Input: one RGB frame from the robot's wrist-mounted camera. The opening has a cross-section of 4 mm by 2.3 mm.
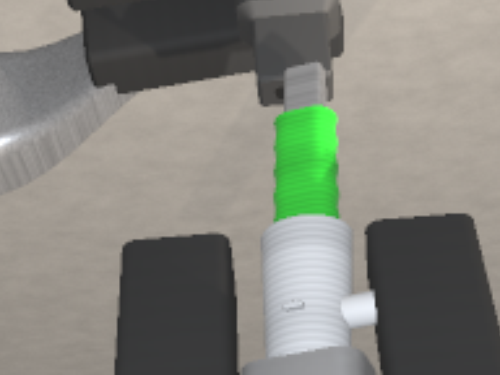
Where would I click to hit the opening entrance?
[295, 91]
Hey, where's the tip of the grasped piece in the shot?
[305, 71]
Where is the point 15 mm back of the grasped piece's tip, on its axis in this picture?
[306, 207]
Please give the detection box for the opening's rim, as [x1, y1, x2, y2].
[274, 84, 316, 99]
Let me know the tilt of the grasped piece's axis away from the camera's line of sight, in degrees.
50
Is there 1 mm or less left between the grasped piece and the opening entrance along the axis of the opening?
Yes
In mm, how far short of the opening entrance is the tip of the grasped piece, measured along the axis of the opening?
0.4 mm
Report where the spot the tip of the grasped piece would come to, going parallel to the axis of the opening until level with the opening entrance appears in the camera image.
[304, 68]
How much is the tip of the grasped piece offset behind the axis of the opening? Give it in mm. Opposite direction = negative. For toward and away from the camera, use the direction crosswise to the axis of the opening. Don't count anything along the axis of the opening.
-4.4
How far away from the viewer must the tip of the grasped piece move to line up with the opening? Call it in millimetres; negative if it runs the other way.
4.4
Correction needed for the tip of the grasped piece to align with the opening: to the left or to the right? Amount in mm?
1.1 mm left
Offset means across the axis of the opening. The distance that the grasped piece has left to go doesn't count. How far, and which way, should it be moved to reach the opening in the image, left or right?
1.1 mm left
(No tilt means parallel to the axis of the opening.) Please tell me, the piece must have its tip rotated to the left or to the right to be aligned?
To the left.
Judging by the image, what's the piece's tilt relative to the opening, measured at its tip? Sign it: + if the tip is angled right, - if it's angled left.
4°
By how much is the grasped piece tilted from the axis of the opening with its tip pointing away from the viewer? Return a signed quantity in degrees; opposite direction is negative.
11
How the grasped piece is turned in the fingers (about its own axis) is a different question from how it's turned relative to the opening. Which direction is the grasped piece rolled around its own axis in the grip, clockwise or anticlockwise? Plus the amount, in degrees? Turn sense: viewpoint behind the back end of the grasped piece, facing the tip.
Can't tell exactly from this view: somewhere between 6° clockwise and 25° anticlockwise. A closer look or another angle would help.
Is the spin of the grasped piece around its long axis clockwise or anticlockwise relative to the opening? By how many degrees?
Hard to tell from this view: somewhere between 3° clockwise and 29° anticlockwise. I'd look again from closer, or from another side.
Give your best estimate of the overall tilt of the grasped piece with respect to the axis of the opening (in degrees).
11
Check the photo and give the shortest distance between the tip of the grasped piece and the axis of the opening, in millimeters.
4.6
